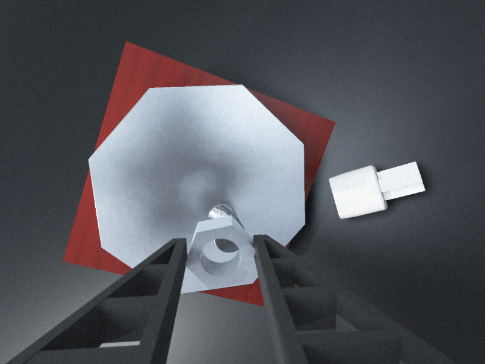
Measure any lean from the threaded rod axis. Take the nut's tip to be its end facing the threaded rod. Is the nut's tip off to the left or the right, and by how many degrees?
The right, 6°
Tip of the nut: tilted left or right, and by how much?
Right by 6°
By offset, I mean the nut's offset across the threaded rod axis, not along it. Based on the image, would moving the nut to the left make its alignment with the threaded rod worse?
Yes
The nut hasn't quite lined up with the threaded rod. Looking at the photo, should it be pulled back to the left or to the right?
It should be pulled back to the right.
